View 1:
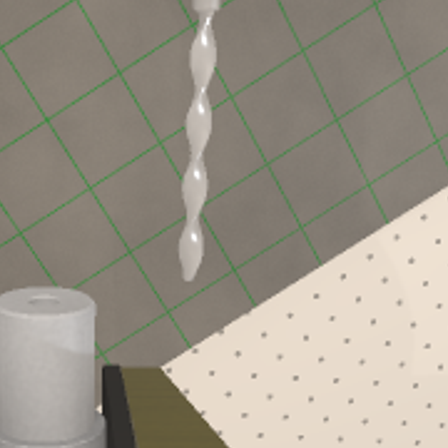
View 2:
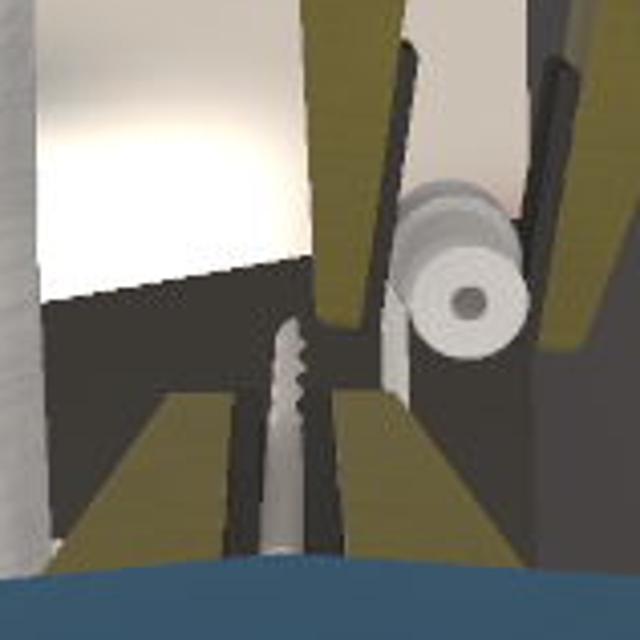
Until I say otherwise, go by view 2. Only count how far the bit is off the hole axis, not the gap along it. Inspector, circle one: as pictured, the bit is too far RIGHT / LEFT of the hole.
Left
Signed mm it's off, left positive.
18 mm
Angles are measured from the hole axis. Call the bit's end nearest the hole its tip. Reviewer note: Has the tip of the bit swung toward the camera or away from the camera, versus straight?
The tip has swung 3° away from the camera.
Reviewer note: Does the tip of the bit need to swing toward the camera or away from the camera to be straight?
The tip needs to swing 3° toward the camera.
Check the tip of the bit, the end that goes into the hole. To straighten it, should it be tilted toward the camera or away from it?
Toward the camera
